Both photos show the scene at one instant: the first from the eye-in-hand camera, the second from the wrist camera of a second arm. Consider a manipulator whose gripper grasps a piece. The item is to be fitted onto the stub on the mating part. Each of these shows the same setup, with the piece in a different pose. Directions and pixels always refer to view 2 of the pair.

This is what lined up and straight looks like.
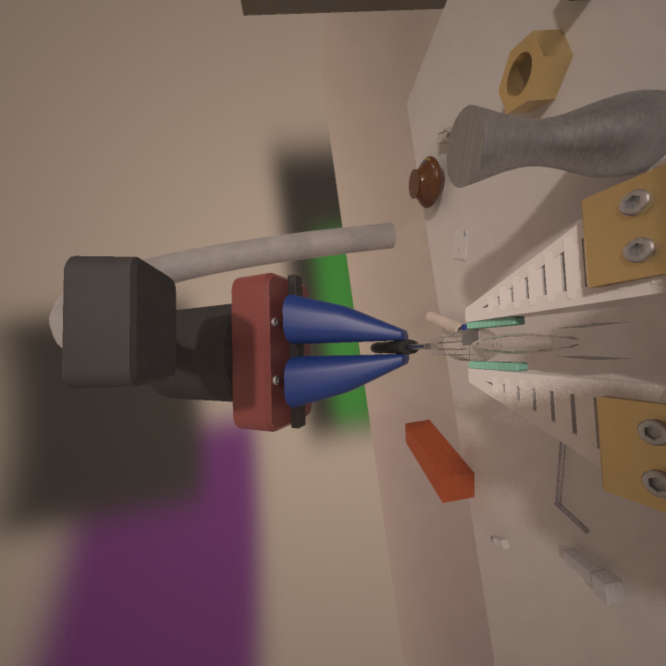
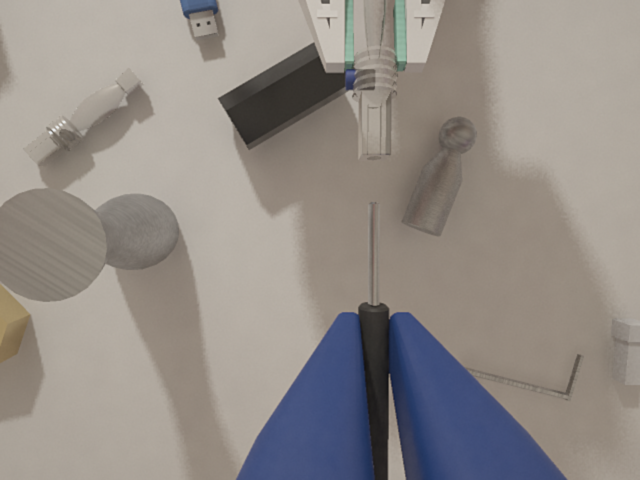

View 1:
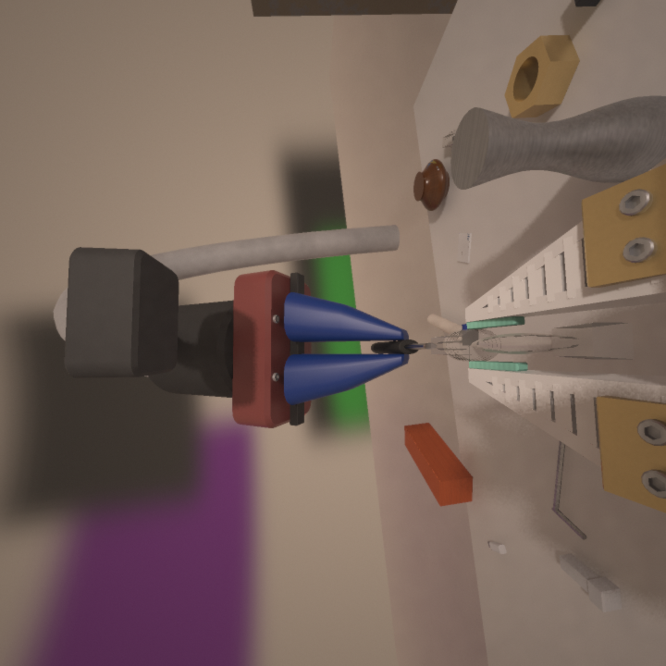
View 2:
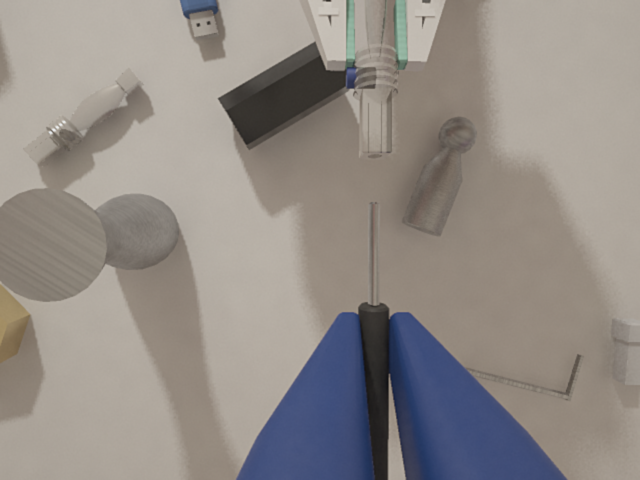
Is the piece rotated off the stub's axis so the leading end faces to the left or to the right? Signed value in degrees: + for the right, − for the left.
0
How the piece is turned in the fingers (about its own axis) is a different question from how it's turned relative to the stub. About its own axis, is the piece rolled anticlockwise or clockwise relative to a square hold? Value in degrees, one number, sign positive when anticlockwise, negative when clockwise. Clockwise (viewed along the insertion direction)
-1
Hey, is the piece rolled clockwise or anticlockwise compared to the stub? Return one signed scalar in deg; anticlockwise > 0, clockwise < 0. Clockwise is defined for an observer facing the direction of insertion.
0
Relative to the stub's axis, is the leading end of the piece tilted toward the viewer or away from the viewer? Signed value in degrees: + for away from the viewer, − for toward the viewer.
0
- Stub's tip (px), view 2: x=374, y=202
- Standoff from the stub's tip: 11.4 mm

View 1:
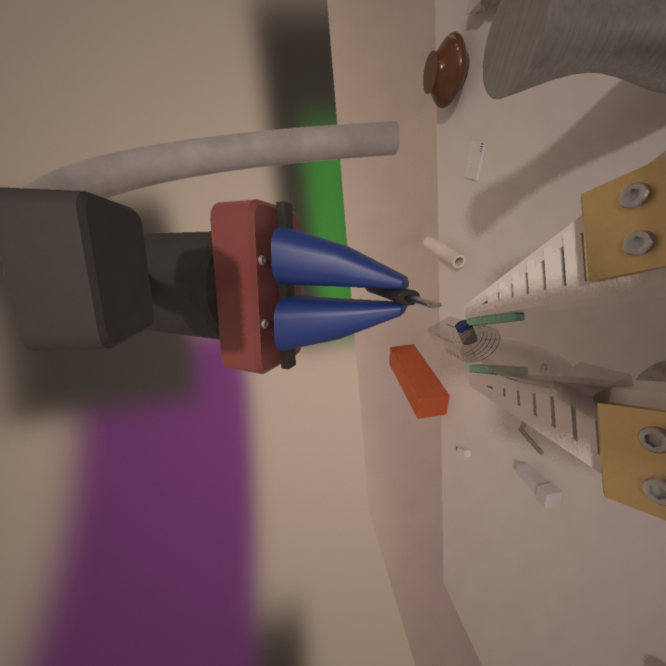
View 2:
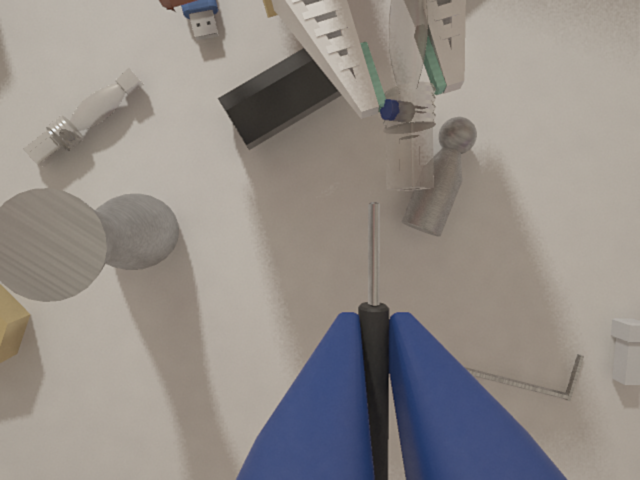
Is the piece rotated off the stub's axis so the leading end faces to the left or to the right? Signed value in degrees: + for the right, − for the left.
1
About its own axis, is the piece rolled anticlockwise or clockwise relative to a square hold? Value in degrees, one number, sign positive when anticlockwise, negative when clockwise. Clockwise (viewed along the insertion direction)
29
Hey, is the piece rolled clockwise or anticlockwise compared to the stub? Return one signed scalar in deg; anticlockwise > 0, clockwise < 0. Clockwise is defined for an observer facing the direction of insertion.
29
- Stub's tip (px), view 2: x=374, y=202
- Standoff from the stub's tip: 3.4 mm

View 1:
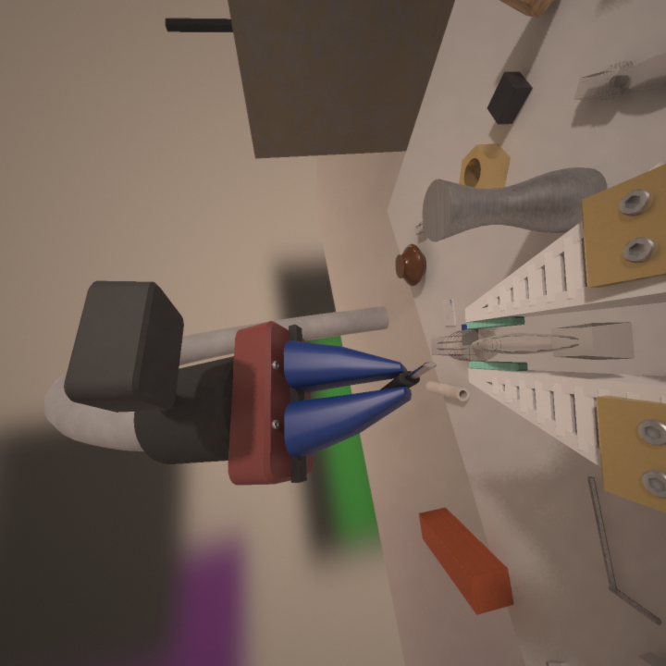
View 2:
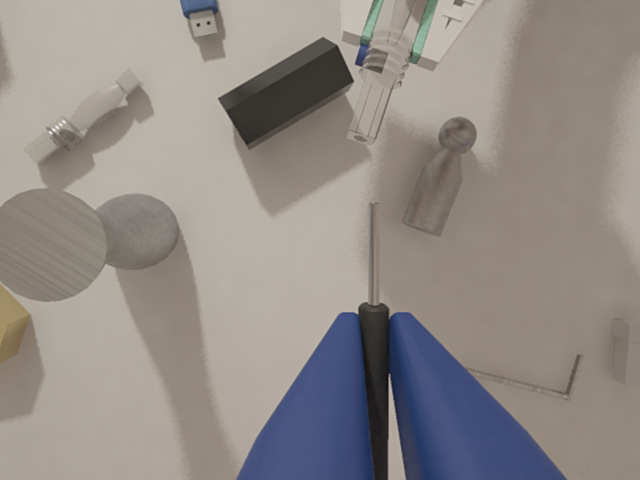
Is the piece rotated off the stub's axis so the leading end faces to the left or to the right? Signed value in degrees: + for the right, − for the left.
-18
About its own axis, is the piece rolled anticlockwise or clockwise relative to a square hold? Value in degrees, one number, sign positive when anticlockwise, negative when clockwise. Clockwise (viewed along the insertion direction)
0
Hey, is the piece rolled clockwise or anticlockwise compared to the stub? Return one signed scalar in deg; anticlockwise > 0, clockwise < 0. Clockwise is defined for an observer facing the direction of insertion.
0
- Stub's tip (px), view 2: x=374, y=202
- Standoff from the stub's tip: 15.6 mm

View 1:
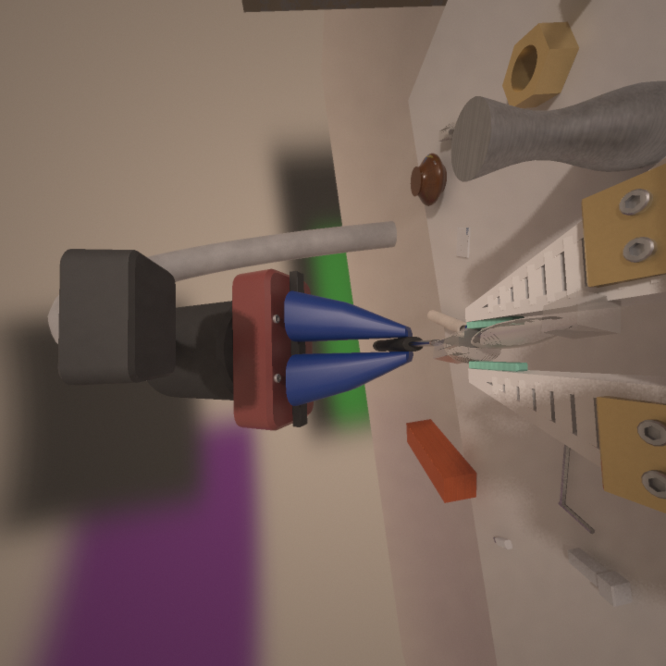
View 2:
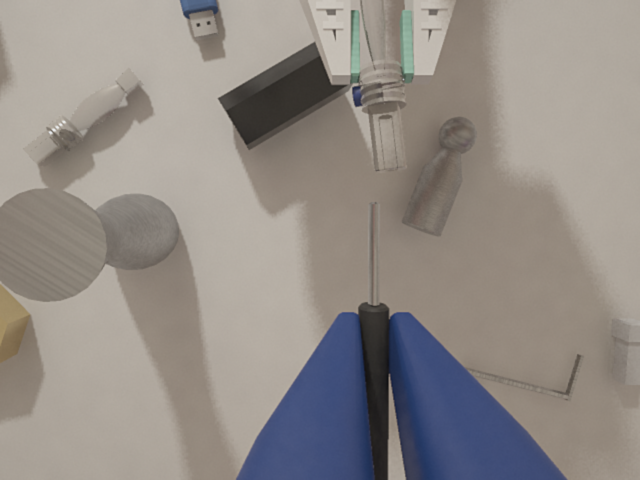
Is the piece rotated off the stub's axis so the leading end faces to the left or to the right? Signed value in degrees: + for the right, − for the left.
7
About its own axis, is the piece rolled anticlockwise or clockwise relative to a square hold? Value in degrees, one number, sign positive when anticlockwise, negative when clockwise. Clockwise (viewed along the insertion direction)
-14
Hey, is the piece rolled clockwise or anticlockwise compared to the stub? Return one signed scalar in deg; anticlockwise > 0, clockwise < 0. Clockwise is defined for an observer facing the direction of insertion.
-14
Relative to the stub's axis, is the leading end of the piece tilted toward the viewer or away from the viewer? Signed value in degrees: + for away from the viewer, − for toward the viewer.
3
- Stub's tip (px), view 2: x=374, y=202
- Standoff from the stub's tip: 7.9 mm

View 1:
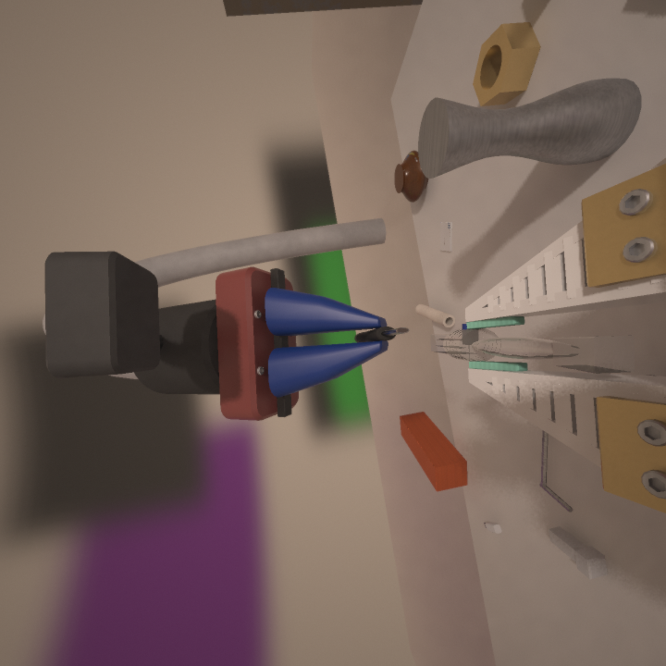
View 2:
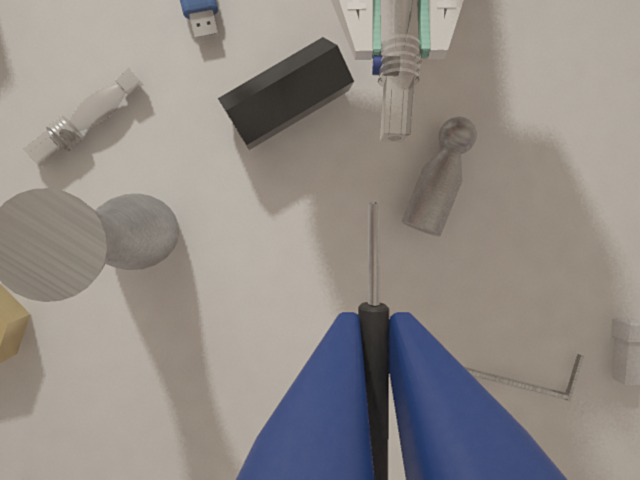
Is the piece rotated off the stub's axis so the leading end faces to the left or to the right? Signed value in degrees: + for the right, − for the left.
-3
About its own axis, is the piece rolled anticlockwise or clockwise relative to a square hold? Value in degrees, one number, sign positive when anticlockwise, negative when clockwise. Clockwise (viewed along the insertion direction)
0
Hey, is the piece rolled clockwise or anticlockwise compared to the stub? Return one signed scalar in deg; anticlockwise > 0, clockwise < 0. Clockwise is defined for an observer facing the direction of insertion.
-2
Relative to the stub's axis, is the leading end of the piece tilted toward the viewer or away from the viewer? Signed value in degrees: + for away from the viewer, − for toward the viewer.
0
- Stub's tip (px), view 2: x=374, y=202
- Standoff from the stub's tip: 17.7 mm
